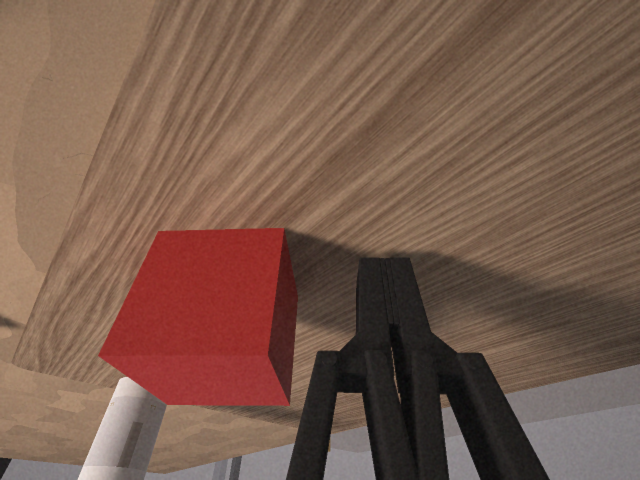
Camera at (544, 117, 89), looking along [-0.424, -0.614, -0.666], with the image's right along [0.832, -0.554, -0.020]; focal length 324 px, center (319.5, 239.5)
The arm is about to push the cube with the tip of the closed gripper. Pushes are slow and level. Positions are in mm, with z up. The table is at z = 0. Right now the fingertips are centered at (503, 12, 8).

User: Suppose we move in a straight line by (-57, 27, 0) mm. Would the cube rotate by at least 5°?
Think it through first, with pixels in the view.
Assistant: The push goes from (381, 271) to (236, 281).
In the view, it goes mostly left.
The center of mass is at (224, 318). Projected to the push's height, it's at (233, 282).
The push's line passes through the center of mass.
Pushing left, through the center of mass, slides it with almost no turn.
Answer: No
